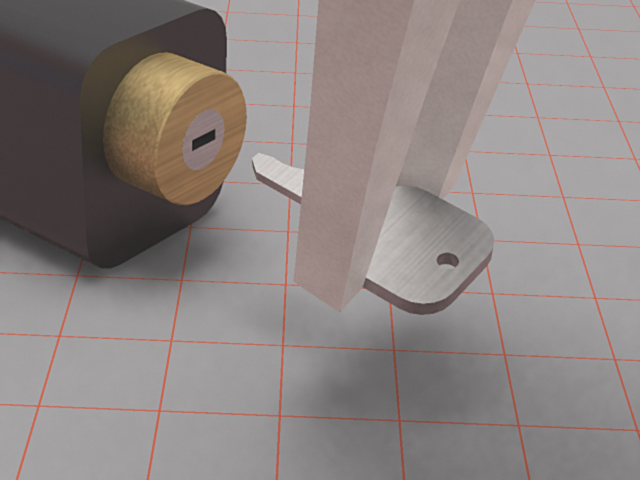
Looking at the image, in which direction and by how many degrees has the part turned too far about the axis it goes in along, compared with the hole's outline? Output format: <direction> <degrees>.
counterclockwise 14

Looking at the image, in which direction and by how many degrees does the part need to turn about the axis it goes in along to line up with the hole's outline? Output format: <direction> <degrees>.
clockwise 14

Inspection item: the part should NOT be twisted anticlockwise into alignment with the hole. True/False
True

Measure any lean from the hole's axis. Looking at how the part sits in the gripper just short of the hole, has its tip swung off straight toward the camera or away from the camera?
Its tip has swung 4° toward the camera.

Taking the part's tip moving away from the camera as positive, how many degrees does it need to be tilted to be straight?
4°

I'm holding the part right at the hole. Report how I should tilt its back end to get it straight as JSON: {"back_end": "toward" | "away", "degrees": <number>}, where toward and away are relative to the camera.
{"back_end": "toward", "degrees": 4}

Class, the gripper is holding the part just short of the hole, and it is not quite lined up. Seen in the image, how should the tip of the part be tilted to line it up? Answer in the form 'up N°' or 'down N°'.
down 6°
